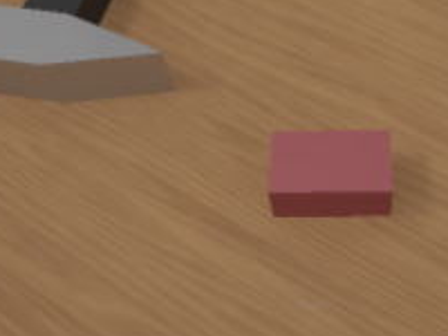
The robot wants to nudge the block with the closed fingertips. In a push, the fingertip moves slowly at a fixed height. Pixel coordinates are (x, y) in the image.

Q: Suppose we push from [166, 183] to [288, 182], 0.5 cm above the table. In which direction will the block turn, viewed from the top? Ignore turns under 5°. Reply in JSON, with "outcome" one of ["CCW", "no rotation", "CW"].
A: {"outcome": "no rotation"}
